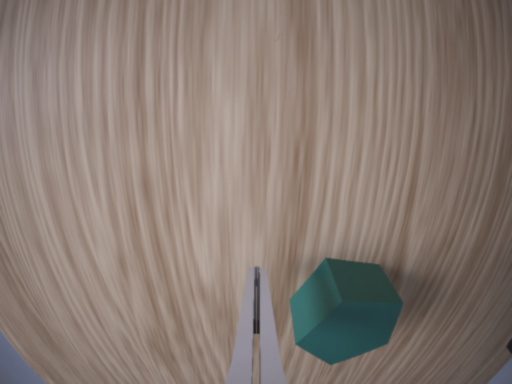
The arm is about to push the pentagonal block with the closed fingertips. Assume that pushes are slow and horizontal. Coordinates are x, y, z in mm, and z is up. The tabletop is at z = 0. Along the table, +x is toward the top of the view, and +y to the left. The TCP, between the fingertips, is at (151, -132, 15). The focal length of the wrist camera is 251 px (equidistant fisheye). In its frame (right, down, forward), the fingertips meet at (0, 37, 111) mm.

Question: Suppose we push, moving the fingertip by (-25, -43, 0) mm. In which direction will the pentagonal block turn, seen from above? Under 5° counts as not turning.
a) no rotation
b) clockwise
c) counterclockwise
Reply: a

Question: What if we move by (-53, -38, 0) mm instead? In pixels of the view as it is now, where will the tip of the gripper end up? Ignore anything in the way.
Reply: (319, 338)

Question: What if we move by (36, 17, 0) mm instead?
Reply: (214, 200)
